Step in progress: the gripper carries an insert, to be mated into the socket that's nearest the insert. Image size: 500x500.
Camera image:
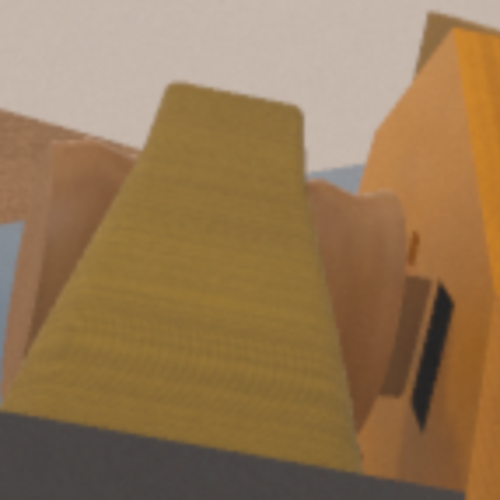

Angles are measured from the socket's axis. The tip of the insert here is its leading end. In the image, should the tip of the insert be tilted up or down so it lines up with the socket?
down
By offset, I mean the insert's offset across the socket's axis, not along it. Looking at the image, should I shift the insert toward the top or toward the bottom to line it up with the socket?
Shift it toward the bottom of the image.
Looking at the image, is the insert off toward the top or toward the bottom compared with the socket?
It's off toward the top of the image.
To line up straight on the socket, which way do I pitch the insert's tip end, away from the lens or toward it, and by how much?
Toward the lens, 15°
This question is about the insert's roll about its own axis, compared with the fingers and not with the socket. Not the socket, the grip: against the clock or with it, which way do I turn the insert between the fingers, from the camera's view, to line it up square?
with
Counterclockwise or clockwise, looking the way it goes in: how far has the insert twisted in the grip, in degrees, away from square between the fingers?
counterclockwise, 13 degrees
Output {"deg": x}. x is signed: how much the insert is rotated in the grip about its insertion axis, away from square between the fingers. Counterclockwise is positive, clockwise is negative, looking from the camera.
{"deg": 13}
